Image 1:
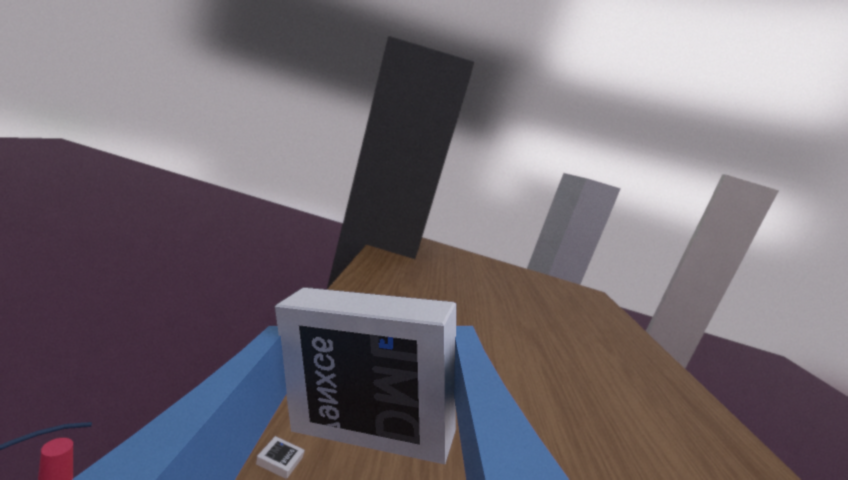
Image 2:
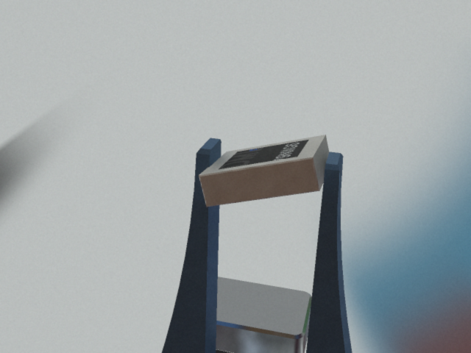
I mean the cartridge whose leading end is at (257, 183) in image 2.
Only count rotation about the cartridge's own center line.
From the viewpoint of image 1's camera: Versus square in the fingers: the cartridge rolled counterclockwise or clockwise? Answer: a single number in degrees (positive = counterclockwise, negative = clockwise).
-17
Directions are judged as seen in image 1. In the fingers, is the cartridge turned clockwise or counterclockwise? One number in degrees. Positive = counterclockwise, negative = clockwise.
-17
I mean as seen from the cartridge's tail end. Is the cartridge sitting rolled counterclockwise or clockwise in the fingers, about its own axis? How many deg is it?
clockwise, 17 degrees
